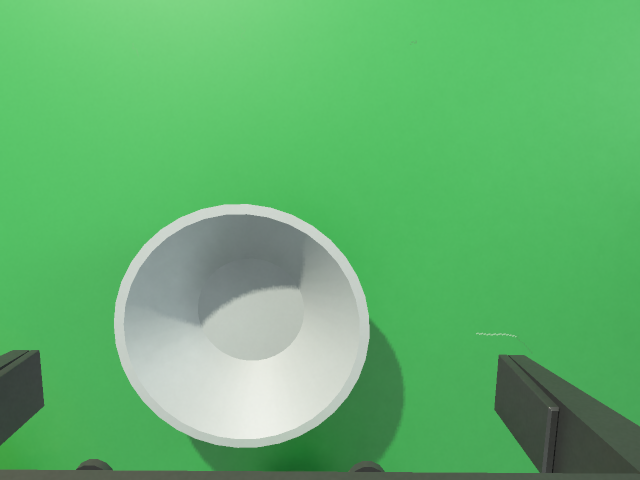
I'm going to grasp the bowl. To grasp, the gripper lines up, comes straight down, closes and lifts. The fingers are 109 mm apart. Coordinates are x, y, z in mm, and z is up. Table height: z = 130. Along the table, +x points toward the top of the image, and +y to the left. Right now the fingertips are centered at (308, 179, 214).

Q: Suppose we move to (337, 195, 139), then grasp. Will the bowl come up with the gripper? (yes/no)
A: no

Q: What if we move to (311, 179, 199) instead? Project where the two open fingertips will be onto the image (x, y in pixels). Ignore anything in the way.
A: (72, 340) and (476, 344)

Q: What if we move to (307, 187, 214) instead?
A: (11, 378) and (464, 382)

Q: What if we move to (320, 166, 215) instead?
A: (91, 330) and (558, 334)

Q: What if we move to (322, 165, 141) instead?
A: (183, 258) and (465, 262)

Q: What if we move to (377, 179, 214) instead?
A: (12, 75) and (514, 83)

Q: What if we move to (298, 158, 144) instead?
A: (202, 319) and (482, 322)

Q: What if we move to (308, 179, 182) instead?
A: (100, 331) and (456, 335)
